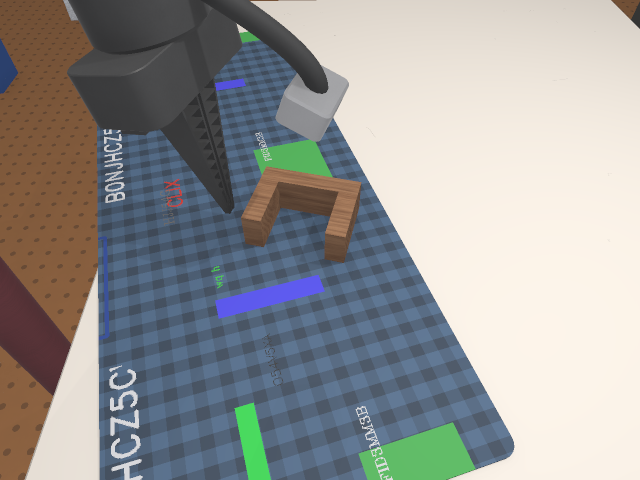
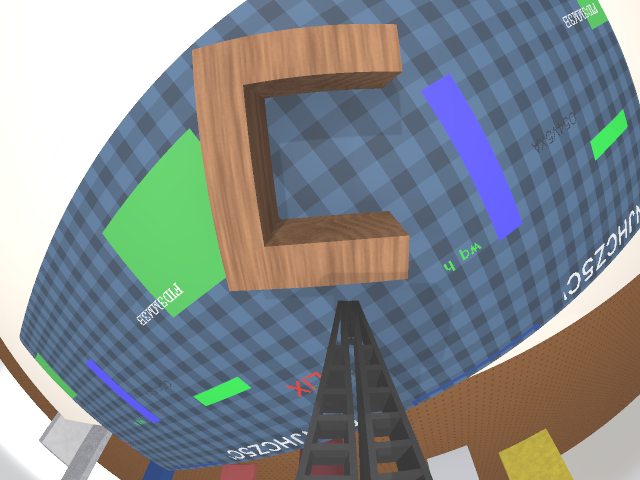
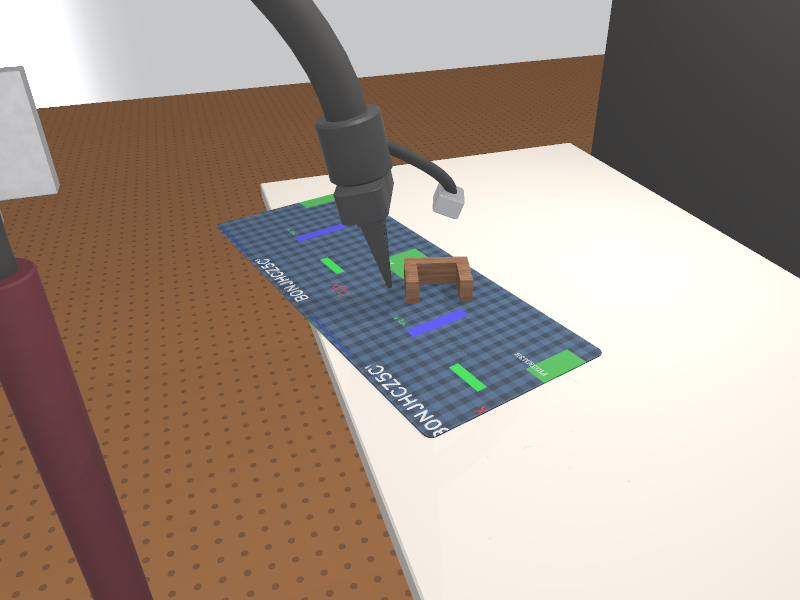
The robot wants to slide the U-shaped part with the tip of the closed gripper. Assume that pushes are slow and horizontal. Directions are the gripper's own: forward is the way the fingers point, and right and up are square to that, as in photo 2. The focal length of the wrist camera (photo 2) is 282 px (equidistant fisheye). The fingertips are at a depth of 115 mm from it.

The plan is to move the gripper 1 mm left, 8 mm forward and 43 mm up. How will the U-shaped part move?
It slides, and turns counterclockwise by about 15° (seen from above).

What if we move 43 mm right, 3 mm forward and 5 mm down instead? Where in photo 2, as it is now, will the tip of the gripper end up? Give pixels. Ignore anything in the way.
[439, 304]
